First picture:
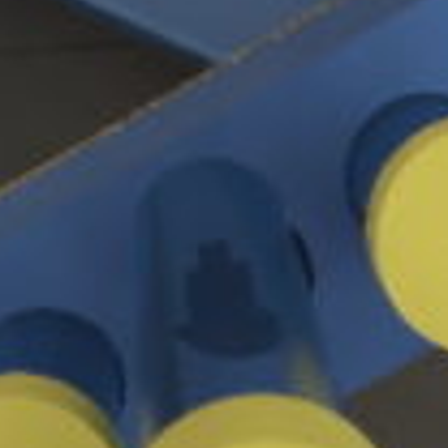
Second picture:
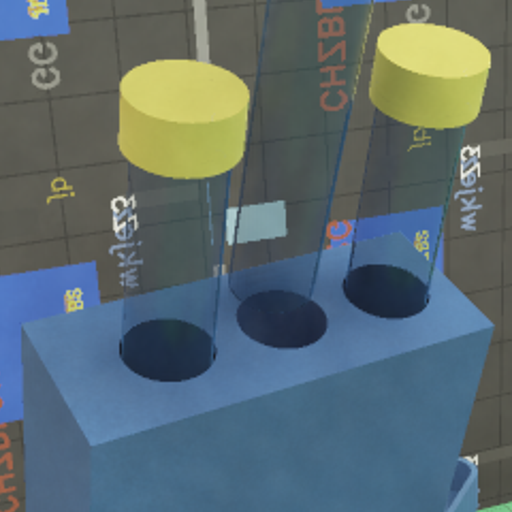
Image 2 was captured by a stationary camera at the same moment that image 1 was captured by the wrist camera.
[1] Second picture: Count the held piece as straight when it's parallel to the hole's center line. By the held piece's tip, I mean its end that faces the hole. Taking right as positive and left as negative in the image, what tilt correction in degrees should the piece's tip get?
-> 2°
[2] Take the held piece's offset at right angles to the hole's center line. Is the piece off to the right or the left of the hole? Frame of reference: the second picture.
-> It's off to the left.
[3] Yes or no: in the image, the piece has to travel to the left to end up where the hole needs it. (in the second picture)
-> No
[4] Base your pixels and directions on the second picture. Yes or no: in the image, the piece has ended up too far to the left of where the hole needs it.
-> Yes
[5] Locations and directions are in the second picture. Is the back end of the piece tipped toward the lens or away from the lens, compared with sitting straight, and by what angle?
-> Toward the lens, 6°
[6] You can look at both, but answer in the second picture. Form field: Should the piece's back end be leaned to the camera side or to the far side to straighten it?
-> The back end should be leaned 6° to the far side.
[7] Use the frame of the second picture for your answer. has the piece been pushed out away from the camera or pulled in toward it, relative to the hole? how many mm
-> pushed out away from the camera, 5.6 mm
